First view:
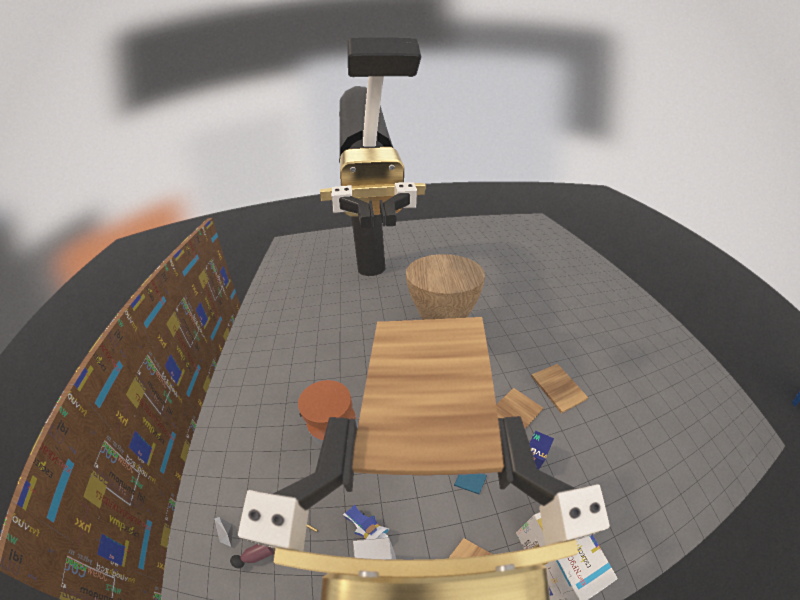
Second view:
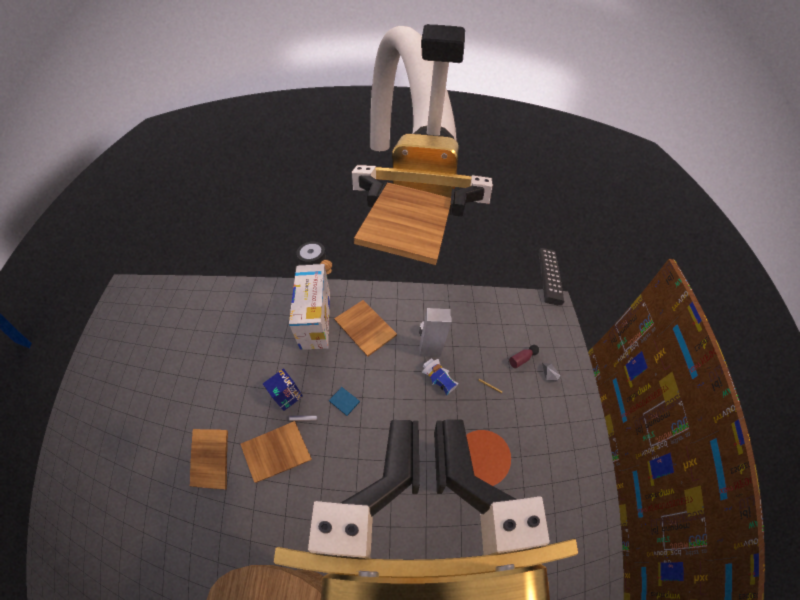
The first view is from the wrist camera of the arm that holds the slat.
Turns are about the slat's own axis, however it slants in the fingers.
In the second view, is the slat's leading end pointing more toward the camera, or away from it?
Toward

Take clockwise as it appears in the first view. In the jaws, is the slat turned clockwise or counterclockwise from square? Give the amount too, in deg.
Counterclockwise, 7 degrees

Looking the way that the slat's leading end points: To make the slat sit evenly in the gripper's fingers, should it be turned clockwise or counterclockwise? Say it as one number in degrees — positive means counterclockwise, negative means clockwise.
-7
